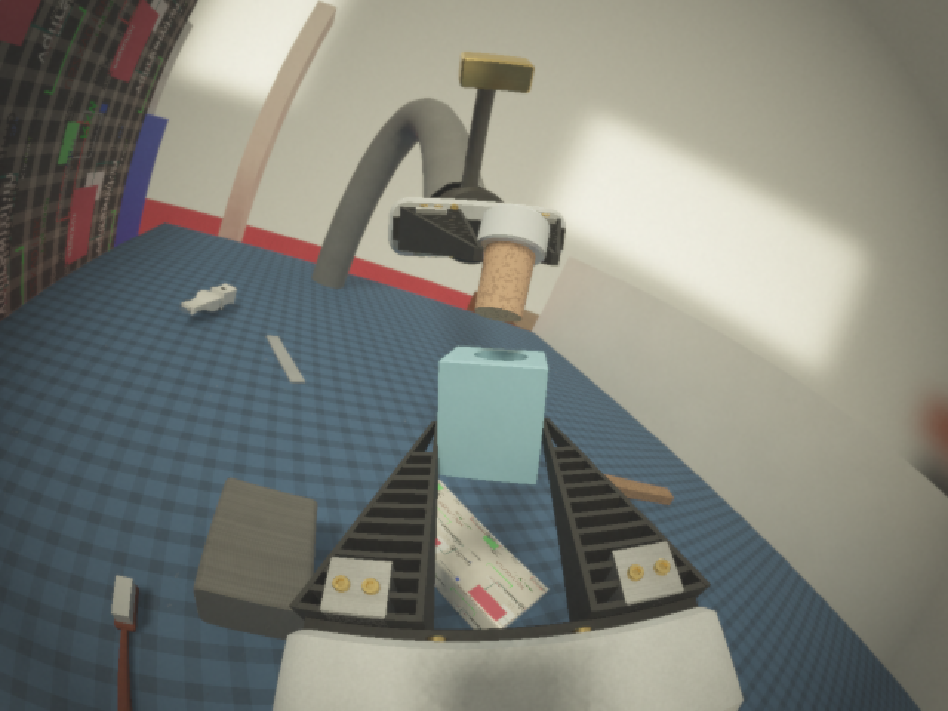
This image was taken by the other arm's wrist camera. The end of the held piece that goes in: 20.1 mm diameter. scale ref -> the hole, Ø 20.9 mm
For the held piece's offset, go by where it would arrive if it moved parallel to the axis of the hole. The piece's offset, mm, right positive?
-1.8 mm
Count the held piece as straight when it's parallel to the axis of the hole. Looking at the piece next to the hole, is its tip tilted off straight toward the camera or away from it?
Its tip is tilted off toward the camera.
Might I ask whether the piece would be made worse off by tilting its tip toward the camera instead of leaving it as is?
Yes
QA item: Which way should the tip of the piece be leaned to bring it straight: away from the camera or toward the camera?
The tip should be leaned 20° away from the camera.
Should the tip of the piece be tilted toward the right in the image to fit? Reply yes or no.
yes
